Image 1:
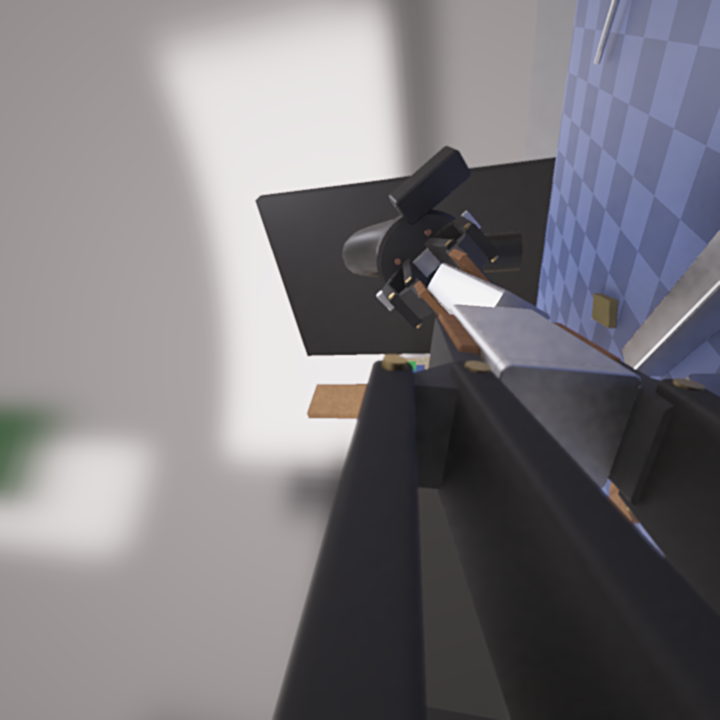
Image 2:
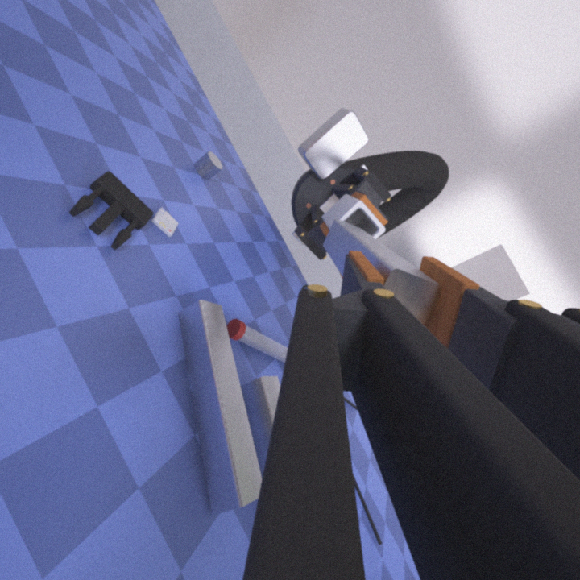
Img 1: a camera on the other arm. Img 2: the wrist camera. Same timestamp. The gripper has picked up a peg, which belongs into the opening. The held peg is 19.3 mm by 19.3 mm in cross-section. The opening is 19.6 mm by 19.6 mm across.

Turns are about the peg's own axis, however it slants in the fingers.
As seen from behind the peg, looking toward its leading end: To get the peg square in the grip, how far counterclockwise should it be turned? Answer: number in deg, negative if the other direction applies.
+18
